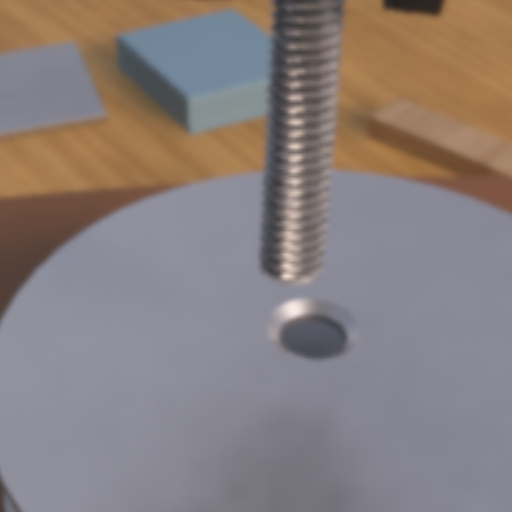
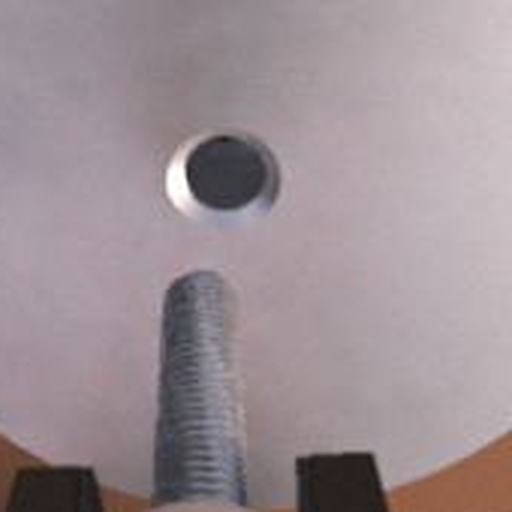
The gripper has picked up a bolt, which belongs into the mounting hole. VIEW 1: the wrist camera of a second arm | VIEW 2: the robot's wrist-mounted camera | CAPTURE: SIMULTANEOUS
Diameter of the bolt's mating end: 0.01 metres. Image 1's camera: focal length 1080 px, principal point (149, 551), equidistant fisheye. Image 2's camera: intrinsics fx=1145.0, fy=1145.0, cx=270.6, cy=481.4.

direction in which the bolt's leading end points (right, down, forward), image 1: [0.01, 0.69, 0.72]
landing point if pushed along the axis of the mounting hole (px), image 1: (286, 356)
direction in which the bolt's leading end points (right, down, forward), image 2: [-0.05, -0.60, 0.80]
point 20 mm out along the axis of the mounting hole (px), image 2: (226, 260)
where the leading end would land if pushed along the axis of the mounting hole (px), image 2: (200, 230)
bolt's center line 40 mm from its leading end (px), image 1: (307, 17)
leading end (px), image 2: (199, 301)
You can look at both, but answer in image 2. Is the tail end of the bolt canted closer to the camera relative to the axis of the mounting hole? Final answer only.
yes
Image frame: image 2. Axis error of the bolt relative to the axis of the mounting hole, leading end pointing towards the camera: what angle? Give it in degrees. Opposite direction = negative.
-6.6
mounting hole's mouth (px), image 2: (224, 180)
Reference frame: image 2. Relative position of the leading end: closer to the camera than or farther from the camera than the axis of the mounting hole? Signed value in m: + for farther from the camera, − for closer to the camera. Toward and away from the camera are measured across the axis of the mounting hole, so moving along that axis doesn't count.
+0.0079
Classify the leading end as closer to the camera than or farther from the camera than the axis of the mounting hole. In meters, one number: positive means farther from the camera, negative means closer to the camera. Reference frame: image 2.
+0.0079
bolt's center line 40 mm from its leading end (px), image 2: (199, 485)
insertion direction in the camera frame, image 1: [0.05, 0.61, 0.79]
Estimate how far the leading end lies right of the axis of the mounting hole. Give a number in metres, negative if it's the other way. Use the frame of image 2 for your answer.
-0.0033
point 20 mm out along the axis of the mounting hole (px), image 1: (320, 231)
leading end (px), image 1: (290, 269)
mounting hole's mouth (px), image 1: (313, 328)
